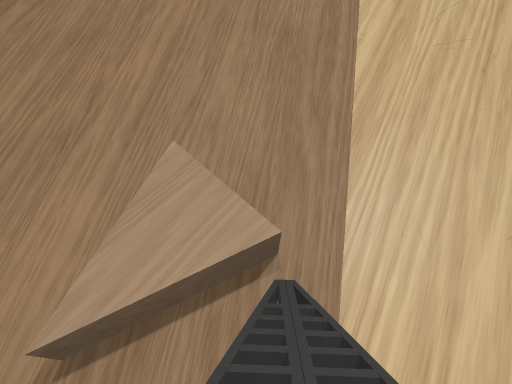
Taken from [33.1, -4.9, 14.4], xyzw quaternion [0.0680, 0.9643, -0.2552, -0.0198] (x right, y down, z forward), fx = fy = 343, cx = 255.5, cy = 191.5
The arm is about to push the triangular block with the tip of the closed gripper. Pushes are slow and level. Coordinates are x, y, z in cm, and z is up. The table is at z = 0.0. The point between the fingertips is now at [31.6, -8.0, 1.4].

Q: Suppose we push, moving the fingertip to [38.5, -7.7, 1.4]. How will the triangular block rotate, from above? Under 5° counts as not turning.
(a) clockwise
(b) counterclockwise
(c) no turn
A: a
